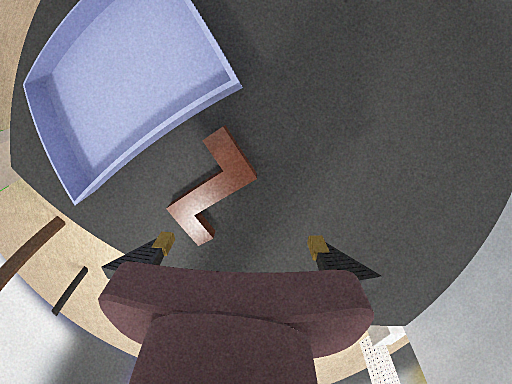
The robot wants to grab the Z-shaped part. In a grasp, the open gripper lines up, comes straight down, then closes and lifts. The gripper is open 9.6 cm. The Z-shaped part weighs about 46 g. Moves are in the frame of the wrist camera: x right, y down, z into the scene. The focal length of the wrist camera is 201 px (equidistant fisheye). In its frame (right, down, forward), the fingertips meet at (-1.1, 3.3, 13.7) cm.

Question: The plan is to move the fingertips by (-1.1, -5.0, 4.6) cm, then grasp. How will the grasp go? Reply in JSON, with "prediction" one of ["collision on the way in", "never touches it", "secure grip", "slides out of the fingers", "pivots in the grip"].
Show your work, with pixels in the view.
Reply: Open fingertips: (181, 173) and (283, 174)
Their height above the table: 0.9 cm
Way in: clear.
The fingers overlap it by 0.5 cm from their tips.
Width at the pads: 2.9 cm
Once gripped, the pads press on it about 25° from head-on.
Weight: about 46 g
Center of mass: (209, 191), 3.3 cm horizontally from the middle of where it's gripped
The pads can hold that.
Answer: {"prediction": "secure grip"}

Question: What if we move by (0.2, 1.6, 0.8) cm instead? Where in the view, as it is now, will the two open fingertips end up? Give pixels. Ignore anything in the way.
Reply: (182, 253) and (306, 256)

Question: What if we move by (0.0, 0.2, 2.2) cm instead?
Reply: (184, 233) and (300, 236)
